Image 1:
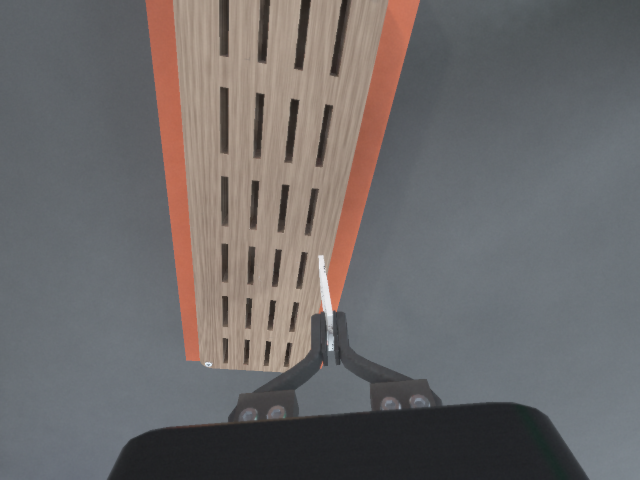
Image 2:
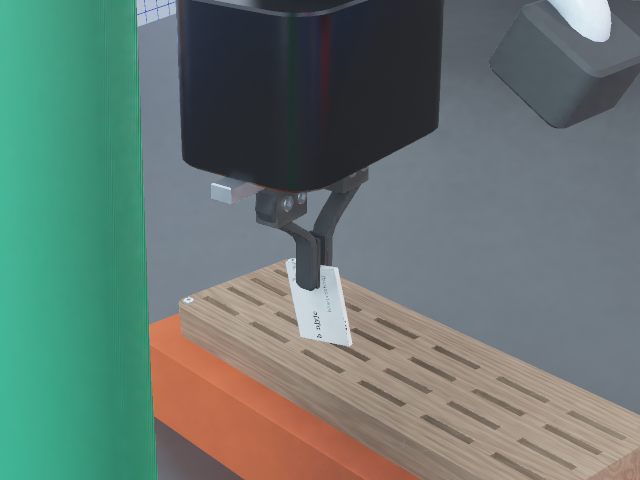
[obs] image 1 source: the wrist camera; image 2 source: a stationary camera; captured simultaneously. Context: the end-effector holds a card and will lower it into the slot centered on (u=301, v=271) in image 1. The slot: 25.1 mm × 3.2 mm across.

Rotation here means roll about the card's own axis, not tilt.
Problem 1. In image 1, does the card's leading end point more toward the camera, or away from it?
away

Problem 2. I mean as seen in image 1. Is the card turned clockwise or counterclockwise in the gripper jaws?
clockwise
